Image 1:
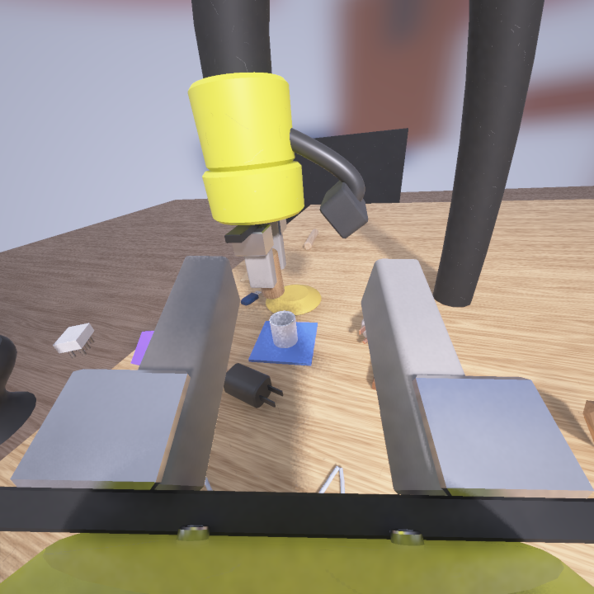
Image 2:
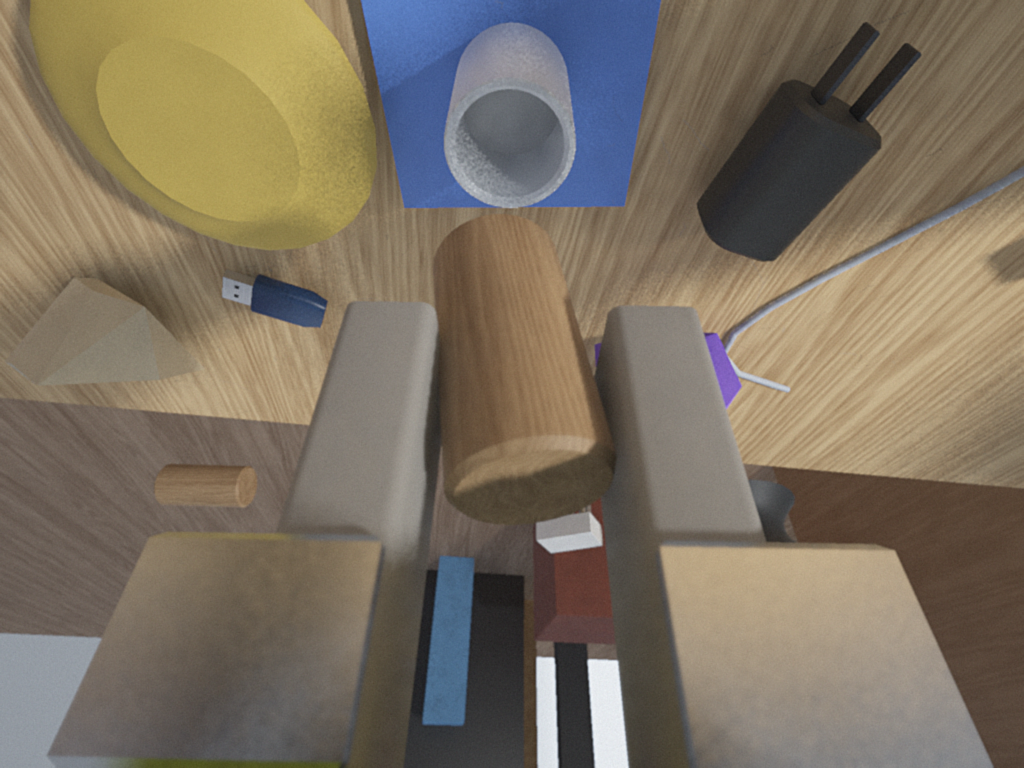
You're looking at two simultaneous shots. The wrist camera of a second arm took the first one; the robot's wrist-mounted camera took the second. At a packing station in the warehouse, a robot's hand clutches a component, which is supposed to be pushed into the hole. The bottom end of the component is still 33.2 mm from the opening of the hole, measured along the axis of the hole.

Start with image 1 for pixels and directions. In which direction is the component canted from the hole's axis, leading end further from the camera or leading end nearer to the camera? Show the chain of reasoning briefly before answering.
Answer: If it were straight, the component would be seen about 60° from end-on
It's seen about 52° from end-on
Its back end leans 60 - 52 = 8° nearer to the camera, so its leading end points further from the camera
Answer: Further

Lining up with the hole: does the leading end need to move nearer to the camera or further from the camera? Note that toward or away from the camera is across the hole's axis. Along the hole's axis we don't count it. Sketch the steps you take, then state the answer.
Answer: Image 1: leading end at (273, 292), hole at (282, 318)
Image 2: leading end at (495, 265), hole at (509, 150)
Let g be the gap along the axis, d the offset away from image 1's camera, and s the offset to the right in image 1
s ≈ -5.3 mm
In image 1 it looks 29.3 mm out along the axis: 0.81 g + 0.59 d + 0.01 s = 29.3
In image 2 it looks -2.0 mm across the axis (right is positive): -0.93 d - 0.37 s = -2.0
Solving: g = 33.1 mm, d = 4.3 mm
Answer: Nearer

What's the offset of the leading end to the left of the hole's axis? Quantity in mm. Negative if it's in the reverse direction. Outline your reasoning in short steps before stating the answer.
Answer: Leading end at (273, 292), hole at (282, 318)
Gap along the axis ≈ 33.2 mm
Pushed straight in, it lands at (277, 316)
Its miss has a component of 4.6 px to the left
Scale that way ≈ 0.86 px/mm
Offset = 4.6 / 0.86 = 5.3 mm
Answer: 5.3
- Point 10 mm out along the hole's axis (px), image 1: (281, 311)
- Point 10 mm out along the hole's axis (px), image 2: (508, 173)
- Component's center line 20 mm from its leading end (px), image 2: (507, 337)
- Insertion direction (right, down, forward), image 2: [0.02, -0.79, 0.62]
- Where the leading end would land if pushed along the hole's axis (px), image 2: (500, 176)
